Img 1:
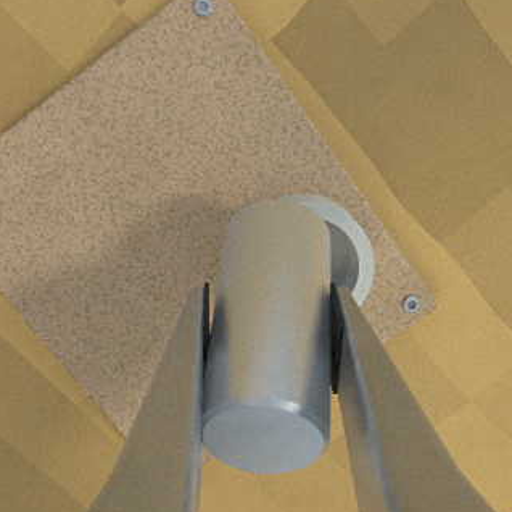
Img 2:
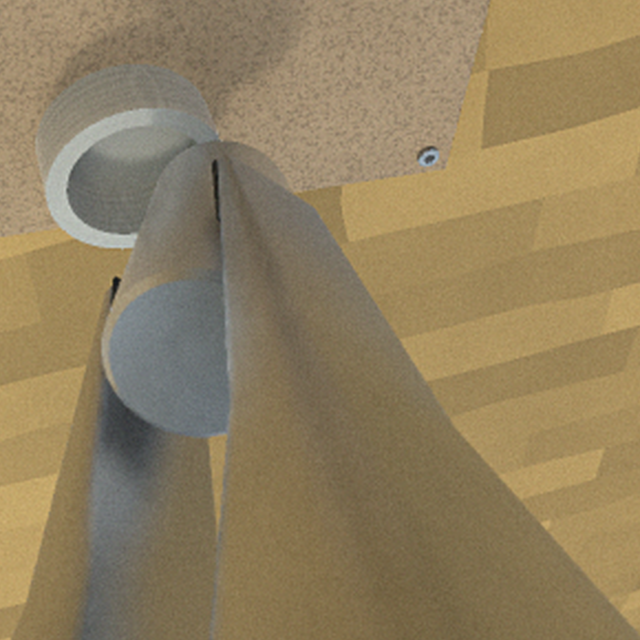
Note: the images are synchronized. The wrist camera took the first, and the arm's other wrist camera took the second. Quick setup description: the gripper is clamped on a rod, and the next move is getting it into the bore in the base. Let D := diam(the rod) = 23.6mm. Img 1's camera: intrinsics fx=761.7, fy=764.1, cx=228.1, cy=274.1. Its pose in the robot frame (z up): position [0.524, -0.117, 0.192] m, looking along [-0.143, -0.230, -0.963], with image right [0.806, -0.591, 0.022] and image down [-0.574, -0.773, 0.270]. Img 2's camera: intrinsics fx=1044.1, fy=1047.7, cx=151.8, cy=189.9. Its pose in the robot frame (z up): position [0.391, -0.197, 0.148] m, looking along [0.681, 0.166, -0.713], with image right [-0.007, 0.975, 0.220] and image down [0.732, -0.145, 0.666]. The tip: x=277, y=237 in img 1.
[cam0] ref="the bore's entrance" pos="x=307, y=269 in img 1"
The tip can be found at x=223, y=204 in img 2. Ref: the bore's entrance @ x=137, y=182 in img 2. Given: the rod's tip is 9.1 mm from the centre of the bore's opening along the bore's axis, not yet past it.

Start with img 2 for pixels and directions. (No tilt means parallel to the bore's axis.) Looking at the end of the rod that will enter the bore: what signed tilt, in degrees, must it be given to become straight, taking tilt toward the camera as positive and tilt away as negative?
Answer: 28°
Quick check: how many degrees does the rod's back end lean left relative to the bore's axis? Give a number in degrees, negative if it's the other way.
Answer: 12
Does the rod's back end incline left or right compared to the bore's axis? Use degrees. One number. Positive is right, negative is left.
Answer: -12
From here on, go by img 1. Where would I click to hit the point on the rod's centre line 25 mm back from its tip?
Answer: x=271, y=321
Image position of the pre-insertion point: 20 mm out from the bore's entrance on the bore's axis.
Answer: x=318, y=294
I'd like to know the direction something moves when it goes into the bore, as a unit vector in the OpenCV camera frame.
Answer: [-0.02, -0.27, 0.96]
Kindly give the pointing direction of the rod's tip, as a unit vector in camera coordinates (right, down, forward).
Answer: [0.09, -0.71, 0.70]
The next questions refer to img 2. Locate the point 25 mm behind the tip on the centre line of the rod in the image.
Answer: x=211, y=265
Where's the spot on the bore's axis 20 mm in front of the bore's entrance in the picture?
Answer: x=164, y=264
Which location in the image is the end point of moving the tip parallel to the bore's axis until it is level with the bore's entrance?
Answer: x=209, y=169
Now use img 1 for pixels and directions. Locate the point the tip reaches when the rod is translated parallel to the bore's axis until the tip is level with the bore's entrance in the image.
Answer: x=274, y=228
